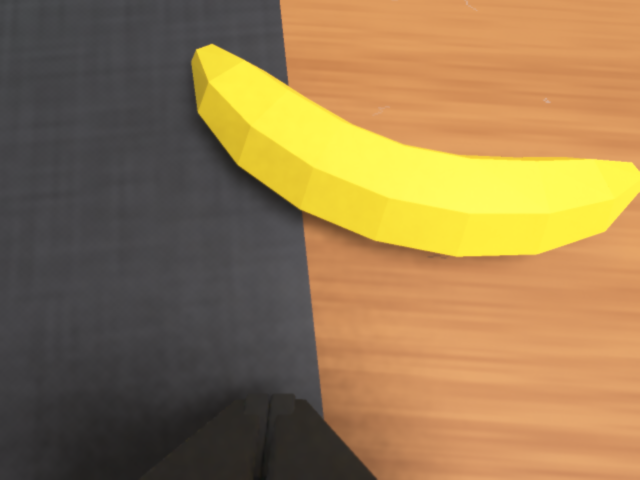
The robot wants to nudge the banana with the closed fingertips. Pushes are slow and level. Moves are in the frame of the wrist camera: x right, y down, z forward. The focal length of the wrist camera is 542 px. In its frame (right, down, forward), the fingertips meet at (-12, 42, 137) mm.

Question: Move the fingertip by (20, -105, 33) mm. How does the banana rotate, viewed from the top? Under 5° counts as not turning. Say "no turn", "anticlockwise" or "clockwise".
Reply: clockwise

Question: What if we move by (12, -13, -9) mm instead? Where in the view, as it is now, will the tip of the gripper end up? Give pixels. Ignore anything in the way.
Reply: (319, 363)
